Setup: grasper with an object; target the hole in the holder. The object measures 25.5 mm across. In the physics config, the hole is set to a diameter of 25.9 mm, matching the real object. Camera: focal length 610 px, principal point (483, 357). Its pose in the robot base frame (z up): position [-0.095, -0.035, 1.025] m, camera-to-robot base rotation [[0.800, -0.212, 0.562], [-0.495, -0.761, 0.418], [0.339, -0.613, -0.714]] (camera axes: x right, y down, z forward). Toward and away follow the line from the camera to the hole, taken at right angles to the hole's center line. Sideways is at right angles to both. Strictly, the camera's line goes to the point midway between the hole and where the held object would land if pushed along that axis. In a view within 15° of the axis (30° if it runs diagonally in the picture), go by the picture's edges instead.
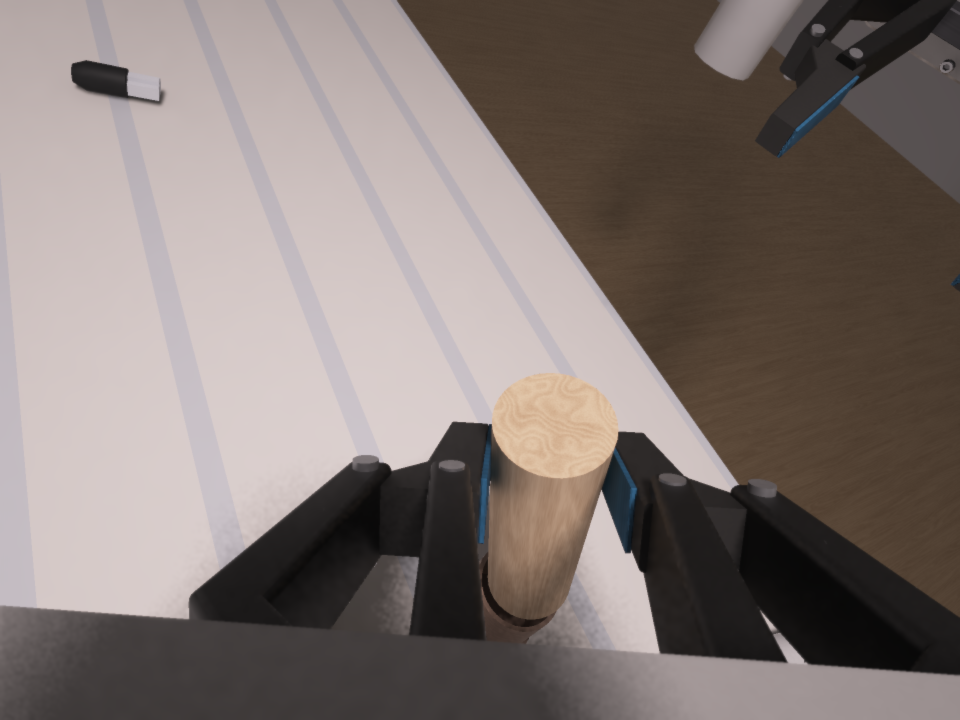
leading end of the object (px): (529, 576)
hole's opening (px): (519, 584)
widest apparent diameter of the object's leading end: 85 px
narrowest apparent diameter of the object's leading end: 80 px
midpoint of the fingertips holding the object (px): (545, 452)
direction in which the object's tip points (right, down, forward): [-0.01, 0.65, 0.76]
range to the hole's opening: 21.0 cm
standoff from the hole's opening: 10.8 mm
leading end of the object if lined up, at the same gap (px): (532, 572)
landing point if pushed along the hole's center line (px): (515, 588)

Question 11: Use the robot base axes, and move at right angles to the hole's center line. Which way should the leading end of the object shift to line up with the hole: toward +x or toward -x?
+x

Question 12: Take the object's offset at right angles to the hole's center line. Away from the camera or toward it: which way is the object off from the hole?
toward

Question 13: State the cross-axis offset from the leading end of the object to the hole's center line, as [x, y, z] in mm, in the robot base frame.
[1.8, 0.4, 0.0]

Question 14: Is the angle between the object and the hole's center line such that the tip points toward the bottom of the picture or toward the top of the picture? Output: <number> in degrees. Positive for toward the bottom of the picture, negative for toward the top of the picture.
13

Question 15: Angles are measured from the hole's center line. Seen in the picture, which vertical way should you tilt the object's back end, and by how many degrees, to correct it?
Down, 13°

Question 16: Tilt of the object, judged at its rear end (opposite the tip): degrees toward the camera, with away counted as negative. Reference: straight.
15°

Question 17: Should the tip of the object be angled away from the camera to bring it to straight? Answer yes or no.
no

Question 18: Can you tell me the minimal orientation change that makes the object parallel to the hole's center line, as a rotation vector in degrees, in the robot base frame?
[10, 17, 0]
